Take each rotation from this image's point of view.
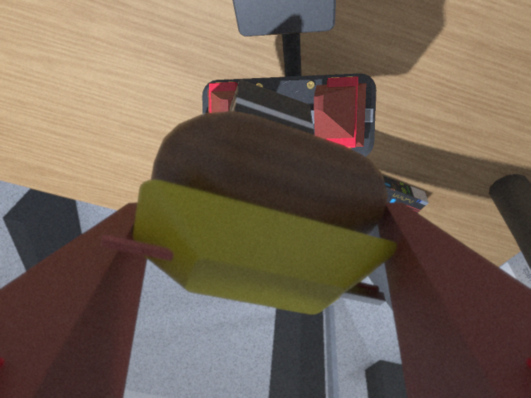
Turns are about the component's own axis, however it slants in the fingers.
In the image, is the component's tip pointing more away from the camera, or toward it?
Away

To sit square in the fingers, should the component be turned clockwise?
No
